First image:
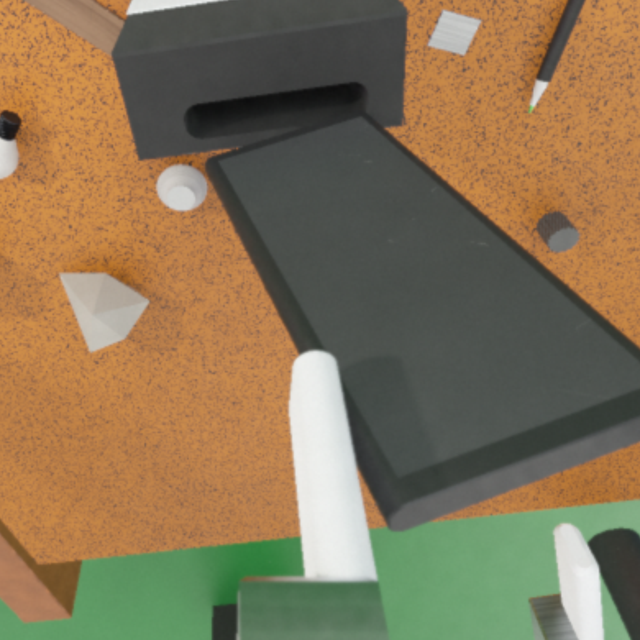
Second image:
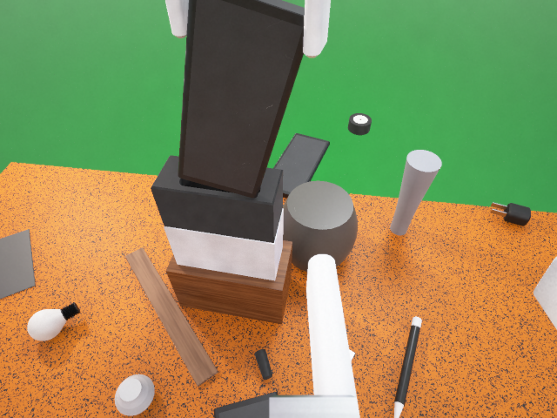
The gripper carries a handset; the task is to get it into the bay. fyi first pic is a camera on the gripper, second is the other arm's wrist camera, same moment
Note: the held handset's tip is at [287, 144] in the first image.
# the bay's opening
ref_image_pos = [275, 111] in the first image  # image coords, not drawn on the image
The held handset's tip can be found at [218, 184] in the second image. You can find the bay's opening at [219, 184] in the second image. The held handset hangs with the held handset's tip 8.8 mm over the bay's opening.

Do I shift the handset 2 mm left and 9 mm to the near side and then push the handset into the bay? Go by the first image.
No. Tilt the handset's back end 15° left, pivoting on its tip. Roll it 3° clockwise, as seen from its back end. Then make that move, and slide it straight in.

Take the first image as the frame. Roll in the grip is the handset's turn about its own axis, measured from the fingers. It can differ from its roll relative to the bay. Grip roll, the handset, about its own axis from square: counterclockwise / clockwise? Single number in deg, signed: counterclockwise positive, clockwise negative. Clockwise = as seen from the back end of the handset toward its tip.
11

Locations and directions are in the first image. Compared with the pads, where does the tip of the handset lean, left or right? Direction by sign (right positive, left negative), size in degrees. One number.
-15
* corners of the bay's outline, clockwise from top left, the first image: [181, 105], [368, 79], [368, 116], [188, 141]
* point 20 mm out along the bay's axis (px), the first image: [279, 137]
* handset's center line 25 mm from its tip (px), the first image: [314, 177]
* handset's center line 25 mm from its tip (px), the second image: [223, 160]
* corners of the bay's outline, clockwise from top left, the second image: [183, 173], [262, 184], [258, 196], [177, 185]
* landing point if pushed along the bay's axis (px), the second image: [219, 192]
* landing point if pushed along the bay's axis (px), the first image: [285, 132]

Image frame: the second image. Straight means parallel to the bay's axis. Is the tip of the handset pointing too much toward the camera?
No
